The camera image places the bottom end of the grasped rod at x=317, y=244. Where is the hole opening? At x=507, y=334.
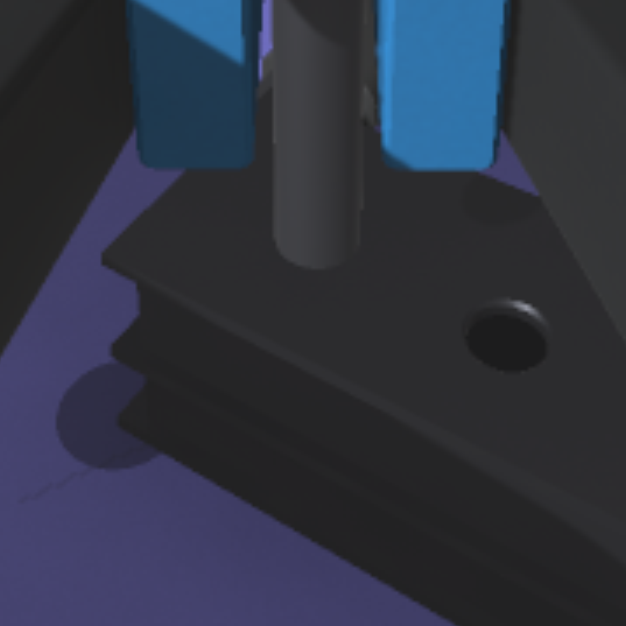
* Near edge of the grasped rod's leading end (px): x=314, y=268
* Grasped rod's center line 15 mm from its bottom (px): x=317, y=131
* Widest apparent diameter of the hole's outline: 85 px
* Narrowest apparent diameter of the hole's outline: 65 px
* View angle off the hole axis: 42°
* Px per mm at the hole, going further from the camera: 7.1
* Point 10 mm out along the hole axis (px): x=513, y=268
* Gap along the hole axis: 14 mm
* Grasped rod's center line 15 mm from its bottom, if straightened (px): x=317, y=134
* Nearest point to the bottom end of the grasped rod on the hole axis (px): x=515, y=242
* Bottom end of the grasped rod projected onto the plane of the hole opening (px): x=317, y=337
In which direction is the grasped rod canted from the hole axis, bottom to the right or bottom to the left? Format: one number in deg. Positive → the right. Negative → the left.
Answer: 0
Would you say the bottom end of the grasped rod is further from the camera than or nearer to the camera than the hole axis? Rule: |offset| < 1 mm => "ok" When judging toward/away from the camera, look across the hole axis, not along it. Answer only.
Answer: Nearer
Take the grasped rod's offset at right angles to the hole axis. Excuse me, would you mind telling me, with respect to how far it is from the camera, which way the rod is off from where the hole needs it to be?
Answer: Too near the camera
